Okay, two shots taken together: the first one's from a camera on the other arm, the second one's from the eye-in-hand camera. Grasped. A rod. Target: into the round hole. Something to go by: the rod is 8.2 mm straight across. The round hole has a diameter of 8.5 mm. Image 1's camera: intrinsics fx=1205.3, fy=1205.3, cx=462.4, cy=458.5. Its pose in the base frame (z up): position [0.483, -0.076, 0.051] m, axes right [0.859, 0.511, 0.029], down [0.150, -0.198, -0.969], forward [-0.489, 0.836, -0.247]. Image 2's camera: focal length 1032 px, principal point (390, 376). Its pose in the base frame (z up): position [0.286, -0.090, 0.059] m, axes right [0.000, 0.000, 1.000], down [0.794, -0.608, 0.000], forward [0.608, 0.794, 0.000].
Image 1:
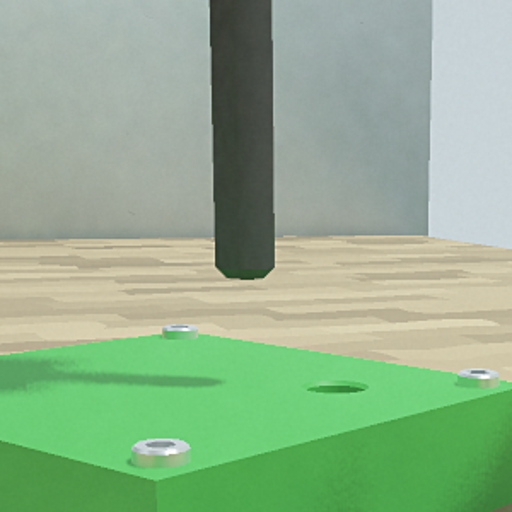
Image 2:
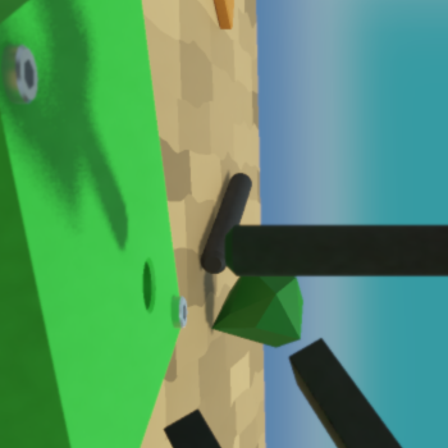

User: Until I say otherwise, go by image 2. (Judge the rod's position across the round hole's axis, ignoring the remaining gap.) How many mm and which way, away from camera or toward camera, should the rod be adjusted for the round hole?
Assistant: 11.2 mm away from the camera.
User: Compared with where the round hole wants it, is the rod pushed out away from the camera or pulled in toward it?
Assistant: Pulled in
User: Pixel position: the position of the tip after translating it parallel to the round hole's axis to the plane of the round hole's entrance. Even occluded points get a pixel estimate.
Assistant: (132, 250)
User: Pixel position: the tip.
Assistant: (226, 250)
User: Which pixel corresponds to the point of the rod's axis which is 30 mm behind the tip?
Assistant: (413, 250)
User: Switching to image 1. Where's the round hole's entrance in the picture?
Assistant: (335, 386)
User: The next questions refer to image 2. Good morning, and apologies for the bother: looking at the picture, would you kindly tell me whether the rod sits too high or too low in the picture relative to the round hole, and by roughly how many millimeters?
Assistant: Too high, by 5.8 mm
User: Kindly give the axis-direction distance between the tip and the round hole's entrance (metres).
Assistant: 0.0152 m
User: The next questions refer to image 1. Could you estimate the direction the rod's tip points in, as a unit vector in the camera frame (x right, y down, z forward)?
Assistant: [-0.03, 0.97, 0.25]
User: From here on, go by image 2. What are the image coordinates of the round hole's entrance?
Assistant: (149, 285)
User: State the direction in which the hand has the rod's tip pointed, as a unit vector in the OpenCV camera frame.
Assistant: [-1.00, 0.00, 0.00]
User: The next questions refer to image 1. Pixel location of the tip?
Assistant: (245, 277)
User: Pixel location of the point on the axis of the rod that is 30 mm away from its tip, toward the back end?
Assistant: (241, 52)
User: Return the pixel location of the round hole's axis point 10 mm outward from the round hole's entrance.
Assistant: (335, 317)
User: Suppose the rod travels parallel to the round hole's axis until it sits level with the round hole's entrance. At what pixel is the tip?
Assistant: (246, 384)
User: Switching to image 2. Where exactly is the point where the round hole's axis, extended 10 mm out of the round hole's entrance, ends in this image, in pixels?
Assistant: (207, 285)
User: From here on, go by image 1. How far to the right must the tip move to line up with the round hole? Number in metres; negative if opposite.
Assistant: 0.0126
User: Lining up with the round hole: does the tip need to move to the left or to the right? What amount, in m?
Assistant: Right, 0.0126 m
